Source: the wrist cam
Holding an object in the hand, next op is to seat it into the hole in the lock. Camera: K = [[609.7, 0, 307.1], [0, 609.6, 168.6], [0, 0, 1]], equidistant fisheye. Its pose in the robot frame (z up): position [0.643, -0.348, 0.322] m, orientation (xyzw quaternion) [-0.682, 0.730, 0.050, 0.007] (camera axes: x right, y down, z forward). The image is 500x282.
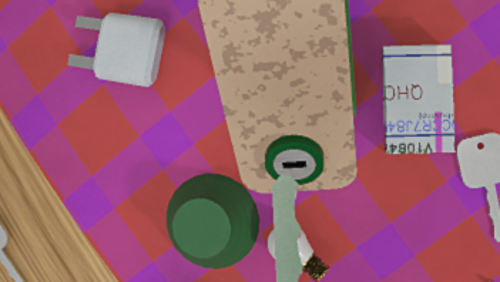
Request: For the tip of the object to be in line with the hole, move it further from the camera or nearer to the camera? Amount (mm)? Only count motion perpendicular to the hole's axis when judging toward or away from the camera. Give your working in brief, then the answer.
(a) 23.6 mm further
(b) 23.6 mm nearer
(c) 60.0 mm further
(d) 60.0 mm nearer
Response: Tip at (285, 177), hole at (294, 164)
Gap along the axis ≈ 28.7 mm
Pushed straight in, it lands at (289, 102)
Its miss has a component of 62.2 px nearer to the camera
Scale that way ≈ 2.64 px/mm
Offset = 62.2 / 2.64 = 23.6 mm
So: a

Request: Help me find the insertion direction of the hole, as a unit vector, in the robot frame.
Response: [0.66, 0.00, -0.75]

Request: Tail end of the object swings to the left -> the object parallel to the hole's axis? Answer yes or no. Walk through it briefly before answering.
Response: Tip at (285, 177)
20 mm back along its center line: (289, 249)
If it were straight, that would be at (281, 243)
The difference has a component of 8.2 px to the right
At about 4.63 px/mm, that's 8.2 / 4.63 = 1.8 mm
Its tail end leans asin(1.8 / 20) = 5° that way, so its tip points to the left
So: Yes

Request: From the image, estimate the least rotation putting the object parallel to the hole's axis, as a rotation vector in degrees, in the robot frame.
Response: [-3, 7, -3]

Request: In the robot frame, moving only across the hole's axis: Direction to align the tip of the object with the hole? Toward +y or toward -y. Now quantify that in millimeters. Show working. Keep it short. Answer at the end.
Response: Move to the right ≈ 2.2 mm, along [-0.12, -0.99, -0.10]
Move further from the camera ≈ 23.6 mm, along [-0.75, 0.16, -0.65]
y: 2.2 × -0.99 + 23.6 × 0.16 = 1.6 mm
So: 1.6 mm +y

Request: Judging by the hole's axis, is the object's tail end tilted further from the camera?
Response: Yes

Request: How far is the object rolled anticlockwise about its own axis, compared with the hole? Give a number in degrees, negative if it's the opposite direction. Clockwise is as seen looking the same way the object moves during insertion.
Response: -7
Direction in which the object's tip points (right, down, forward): [-0.07, -0.78, 0.63]
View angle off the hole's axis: 44 degrees
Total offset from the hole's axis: 23.7 mm
